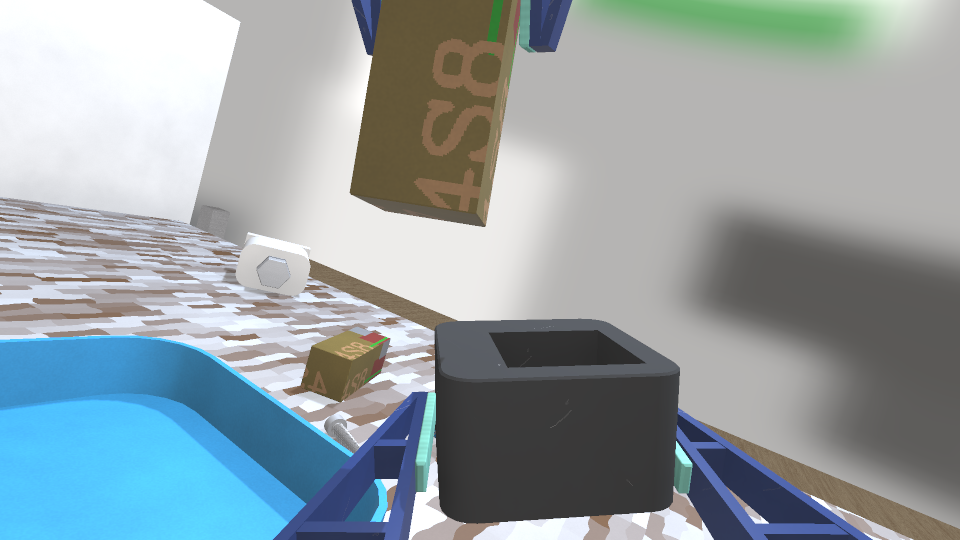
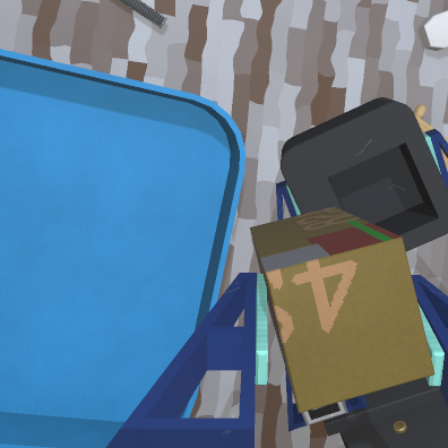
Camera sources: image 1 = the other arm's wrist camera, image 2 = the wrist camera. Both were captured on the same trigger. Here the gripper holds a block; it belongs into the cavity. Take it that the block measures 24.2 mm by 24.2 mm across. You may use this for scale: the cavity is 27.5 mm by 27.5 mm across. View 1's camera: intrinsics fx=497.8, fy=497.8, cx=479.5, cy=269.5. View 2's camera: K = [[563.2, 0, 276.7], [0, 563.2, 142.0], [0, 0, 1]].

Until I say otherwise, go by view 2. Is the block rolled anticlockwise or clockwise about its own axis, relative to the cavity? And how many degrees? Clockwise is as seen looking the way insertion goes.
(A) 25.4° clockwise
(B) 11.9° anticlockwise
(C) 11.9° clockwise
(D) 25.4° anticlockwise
C
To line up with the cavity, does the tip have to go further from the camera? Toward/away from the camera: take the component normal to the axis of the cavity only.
No
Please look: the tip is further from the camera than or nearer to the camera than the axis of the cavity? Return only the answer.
Further
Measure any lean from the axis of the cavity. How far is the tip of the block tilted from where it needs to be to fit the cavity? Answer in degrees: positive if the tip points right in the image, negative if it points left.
-9.3°
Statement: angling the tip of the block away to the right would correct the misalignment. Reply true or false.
true
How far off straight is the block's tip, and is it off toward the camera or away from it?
6.7°, away from the camera
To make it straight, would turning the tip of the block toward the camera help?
Yes
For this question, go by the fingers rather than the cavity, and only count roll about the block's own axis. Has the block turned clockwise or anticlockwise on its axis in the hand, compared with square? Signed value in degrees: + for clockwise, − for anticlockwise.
-14.7
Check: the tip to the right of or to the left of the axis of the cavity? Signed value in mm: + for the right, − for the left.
-29.1
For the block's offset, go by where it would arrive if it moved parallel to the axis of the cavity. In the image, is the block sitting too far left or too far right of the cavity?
Left
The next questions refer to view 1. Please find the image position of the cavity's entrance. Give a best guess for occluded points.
(559, 346)
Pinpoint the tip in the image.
(424, 212)
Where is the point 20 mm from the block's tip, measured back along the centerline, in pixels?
(440, 118)
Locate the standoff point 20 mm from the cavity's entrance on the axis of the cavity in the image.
(561, 255)
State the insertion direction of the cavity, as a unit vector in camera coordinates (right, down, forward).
[-0.01, 0.99, 0.12]
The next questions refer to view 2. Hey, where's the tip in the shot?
(301, 259)
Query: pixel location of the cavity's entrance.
(383, 197)
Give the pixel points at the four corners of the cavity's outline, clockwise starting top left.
(327, 177), (405, 142), (439, 218), (361, 251)
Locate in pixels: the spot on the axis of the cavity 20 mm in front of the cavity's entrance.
(394, 213)
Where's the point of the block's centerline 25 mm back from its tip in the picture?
(316, 277)
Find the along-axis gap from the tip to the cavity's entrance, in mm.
29.0 mm
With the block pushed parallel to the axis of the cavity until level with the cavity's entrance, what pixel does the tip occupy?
(300, 229)
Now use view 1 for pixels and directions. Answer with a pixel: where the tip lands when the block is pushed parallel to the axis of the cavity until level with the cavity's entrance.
(425, 347)
